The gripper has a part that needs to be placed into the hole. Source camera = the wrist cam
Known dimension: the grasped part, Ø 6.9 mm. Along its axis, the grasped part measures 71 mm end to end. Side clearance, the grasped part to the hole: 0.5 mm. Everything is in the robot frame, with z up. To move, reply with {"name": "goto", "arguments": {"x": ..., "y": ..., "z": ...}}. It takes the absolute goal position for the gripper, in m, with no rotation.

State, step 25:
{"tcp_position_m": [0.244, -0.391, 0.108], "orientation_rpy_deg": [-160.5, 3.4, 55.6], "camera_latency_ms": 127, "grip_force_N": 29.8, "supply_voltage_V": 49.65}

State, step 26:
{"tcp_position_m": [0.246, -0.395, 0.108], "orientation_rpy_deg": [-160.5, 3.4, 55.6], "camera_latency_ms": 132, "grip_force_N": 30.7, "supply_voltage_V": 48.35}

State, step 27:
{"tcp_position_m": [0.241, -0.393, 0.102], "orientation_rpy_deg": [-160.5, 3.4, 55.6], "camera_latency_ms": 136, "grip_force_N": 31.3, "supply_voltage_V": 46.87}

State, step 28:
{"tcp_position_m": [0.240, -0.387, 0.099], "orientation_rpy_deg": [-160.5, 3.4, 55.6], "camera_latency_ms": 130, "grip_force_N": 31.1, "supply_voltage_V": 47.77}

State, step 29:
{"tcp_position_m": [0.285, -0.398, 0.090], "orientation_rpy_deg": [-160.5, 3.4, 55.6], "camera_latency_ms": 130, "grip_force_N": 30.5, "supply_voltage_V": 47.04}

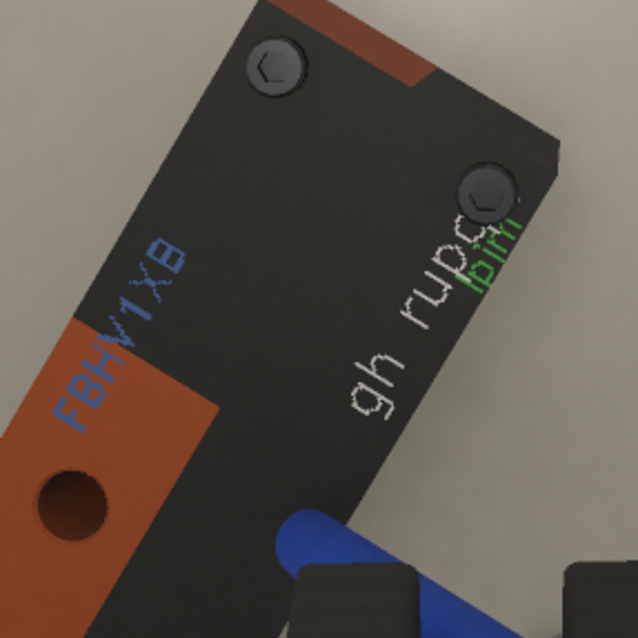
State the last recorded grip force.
30.5 N
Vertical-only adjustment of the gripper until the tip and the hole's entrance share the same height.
{"name": "goto", "arguments": {"x": 0.285, "y": -0.398, "z": 0.085}}
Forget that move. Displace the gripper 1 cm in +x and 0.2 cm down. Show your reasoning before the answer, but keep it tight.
Now at [0.285, -0.398, 0.090]
Move by [0.010, 0.000, -0.002]
x: 0.285 + 0.010 = 0.295
y: -0.398 + 0.000 = -0.398
z: 0.090 - 0.002 = 0.088
Final answer: {"name": "goto", "arguments": {"x": 0.295, "y": -0.398, "z": 0.088}}
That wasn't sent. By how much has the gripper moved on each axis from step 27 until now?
[0.044, -0.005, -0.012]
